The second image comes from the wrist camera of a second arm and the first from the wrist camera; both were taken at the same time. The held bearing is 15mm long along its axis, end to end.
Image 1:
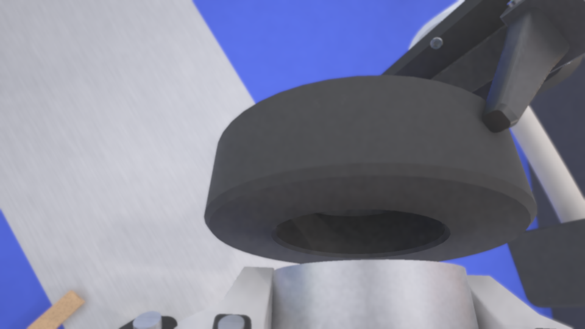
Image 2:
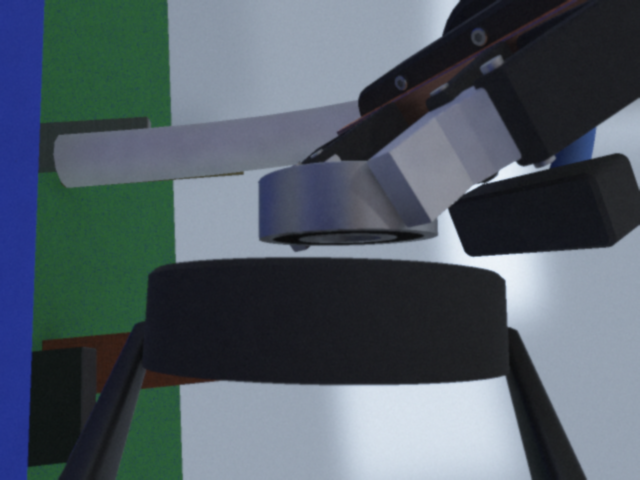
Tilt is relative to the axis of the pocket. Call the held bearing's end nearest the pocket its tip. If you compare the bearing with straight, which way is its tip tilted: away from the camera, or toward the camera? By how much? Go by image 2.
Away from the camera, 3 degrees
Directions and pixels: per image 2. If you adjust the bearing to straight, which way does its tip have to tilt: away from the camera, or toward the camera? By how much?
Toward the camera, 3 degrees
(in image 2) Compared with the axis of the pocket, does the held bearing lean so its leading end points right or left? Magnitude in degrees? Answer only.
2° right
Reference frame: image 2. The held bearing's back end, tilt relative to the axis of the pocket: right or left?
Left
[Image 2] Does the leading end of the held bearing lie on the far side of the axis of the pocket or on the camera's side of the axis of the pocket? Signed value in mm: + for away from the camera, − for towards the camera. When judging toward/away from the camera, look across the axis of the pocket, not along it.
2.5
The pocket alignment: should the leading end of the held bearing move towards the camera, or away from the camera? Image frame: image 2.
Towards
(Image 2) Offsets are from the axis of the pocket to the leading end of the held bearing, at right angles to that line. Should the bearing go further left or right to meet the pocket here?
left
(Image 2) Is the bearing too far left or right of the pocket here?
right
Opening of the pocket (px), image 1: (356, 239)
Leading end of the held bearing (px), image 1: (363, 273)
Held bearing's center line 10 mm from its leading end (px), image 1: (367, 317)
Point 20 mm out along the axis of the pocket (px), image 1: (360, 317)
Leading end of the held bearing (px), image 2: (347, 238)
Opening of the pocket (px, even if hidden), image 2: (328, 276)
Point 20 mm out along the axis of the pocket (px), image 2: (329, 198)
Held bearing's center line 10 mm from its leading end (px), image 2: (346, 200)
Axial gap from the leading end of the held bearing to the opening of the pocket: 10.0 mm
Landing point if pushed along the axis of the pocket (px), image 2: (347, 277)
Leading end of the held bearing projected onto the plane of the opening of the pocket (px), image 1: (361, 234)
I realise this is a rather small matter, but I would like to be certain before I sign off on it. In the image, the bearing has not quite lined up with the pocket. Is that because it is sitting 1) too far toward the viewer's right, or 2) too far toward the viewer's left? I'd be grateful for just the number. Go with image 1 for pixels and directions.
1
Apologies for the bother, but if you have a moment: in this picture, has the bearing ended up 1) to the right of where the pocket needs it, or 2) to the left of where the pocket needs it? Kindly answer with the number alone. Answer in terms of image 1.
1
